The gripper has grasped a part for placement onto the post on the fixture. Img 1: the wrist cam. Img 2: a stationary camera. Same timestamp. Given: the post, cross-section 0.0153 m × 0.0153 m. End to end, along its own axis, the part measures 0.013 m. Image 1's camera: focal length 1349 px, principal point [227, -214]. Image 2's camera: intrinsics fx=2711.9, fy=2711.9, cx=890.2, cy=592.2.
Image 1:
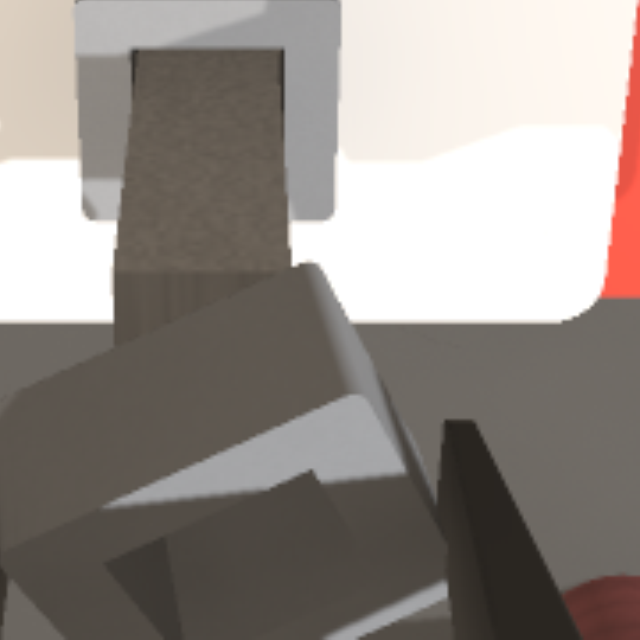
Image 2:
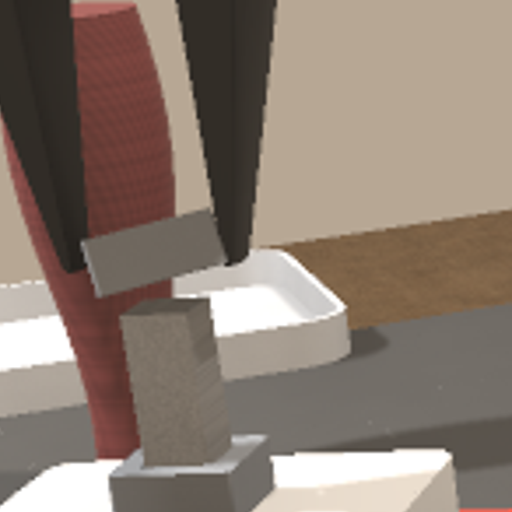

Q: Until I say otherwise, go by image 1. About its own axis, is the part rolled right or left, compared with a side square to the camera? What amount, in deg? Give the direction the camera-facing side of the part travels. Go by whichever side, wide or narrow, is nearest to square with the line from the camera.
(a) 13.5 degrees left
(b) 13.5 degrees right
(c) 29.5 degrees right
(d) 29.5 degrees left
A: a

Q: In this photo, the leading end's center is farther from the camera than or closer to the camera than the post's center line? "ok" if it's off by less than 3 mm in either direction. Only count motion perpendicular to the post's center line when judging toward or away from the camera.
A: farther

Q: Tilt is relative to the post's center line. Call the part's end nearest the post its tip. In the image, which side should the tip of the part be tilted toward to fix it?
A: Right

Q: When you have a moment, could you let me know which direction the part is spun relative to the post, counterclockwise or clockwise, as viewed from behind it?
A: Counterclockwise

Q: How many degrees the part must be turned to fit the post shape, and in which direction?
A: 22.4° clockwise

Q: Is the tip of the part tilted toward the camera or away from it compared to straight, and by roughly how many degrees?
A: Toward the camera, 7.7°

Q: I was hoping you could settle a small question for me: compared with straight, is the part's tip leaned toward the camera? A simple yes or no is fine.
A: Yes

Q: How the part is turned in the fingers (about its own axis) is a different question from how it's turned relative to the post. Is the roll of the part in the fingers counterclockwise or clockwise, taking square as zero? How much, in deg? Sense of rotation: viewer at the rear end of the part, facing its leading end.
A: 21.6 degrees counterclockwise
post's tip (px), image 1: [202, 343]
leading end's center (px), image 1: [214, 428]
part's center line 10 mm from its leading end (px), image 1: [240, 540]
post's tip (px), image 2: [164, 306]
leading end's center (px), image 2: [164, 280]
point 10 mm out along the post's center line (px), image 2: [157, 262]
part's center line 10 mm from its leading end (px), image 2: [150, 236]
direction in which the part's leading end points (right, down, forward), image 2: [0.26, 0.95, 0.18]
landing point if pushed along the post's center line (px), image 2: [167, 301]
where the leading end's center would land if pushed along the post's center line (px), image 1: [215, 384]
